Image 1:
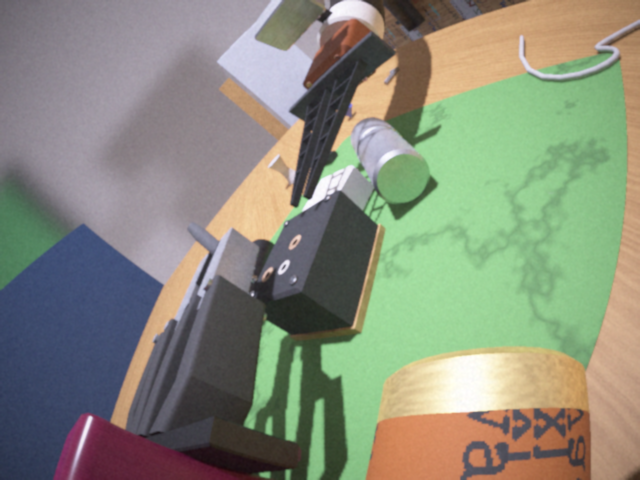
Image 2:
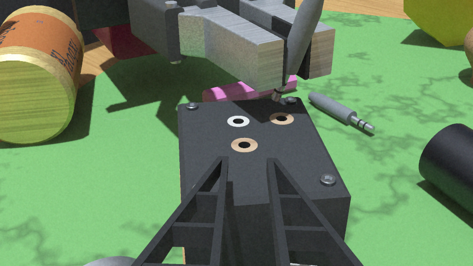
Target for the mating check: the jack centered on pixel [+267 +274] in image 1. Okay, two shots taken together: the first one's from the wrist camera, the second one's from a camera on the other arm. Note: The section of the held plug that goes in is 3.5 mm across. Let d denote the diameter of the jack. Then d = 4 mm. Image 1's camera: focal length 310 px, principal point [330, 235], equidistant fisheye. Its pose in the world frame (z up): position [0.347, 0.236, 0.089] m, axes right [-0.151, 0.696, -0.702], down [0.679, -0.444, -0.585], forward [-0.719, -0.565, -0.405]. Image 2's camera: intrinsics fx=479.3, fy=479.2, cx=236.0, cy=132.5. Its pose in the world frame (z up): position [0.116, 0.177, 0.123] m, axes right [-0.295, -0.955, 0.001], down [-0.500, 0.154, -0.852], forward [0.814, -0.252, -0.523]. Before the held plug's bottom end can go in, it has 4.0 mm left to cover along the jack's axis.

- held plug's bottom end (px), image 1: [256, 281]
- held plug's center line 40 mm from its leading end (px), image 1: [195, 230]
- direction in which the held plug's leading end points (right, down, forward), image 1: [0.77, 0.63, 0.11]
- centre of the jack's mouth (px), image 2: [281, 118]
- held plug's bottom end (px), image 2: [275, 99]
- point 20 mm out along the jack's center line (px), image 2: [284, 67]
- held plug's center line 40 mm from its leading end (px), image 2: [313, 1]
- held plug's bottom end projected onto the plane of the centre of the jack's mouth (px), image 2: [274, 109]
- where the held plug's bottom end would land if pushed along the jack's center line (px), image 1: [263, 285]
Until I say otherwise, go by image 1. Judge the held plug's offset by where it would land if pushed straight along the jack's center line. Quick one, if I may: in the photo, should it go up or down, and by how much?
Up, 5.9 mm
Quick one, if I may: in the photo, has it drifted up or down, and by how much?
Down, 5.9 mm
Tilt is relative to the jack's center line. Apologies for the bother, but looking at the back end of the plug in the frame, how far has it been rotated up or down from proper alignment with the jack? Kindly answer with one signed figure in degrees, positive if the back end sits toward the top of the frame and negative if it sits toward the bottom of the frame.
+4°
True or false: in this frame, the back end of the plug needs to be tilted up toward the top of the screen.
False
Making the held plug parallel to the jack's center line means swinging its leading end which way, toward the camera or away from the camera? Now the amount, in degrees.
away, 17 degrees
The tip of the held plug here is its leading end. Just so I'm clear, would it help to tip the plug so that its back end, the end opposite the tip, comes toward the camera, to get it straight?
Yes
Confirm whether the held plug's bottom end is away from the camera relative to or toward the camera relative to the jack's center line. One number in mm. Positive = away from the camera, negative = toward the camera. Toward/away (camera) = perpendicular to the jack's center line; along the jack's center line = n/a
-4.2
